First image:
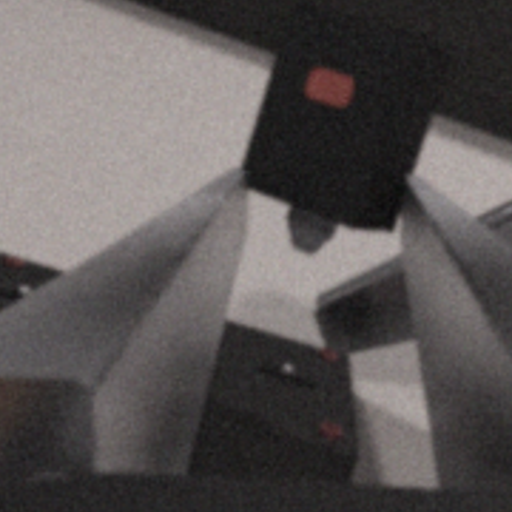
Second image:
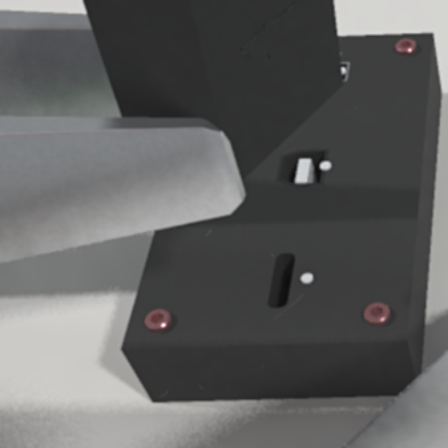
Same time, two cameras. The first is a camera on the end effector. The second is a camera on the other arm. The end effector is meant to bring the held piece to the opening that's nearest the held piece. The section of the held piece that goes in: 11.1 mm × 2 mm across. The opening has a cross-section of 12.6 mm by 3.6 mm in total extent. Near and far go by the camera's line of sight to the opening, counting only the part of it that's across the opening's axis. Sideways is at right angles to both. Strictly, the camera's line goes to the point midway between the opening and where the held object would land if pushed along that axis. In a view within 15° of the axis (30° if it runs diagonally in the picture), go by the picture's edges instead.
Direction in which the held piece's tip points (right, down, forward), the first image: [-0.31, 0.95, 0.10]
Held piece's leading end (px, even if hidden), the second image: [248, 152]
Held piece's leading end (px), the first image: [301, 252]
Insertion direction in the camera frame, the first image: [-0.30, 0.93, 0.19]
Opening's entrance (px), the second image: [281, 280]
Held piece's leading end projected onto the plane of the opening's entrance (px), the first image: [263, 371]
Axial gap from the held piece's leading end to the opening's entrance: 26.2 mm
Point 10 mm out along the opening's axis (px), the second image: [268, 242]
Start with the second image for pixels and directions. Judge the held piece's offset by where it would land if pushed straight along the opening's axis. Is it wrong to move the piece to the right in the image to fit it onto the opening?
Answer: Yes
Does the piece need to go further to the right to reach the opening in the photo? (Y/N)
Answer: N
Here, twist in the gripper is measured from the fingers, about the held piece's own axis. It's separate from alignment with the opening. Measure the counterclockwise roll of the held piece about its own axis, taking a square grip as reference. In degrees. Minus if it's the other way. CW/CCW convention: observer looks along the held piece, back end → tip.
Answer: -27
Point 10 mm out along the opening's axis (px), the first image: [301, 333]
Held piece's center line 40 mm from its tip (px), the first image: [364, 58]
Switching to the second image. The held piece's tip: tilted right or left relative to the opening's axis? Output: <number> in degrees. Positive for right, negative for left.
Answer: -5
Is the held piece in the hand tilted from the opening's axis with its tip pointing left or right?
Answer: Left
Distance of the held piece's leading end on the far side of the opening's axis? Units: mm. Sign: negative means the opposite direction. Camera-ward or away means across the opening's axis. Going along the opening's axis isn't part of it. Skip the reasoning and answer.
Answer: +4.6
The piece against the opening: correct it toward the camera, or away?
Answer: toward the camera
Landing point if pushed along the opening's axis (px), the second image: [285, 258]
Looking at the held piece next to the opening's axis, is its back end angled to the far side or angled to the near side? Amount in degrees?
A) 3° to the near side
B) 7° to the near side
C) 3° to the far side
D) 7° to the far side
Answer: A
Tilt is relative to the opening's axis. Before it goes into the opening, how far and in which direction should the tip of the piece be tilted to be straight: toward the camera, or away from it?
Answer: 3° toward the camera
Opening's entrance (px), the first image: [287, 378]
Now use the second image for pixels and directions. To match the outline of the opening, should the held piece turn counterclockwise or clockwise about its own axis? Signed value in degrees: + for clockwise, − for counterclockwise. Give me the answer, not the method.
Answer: -30
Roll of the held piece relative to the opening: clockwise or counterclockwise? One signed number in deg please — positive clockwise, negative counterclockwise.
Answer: +30
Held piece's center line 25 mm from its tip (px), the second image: [220, 25]
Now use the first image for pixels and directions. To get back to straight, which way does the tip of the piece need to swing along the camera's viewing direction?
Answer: Away from the camera
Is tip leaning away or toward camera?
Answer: toward
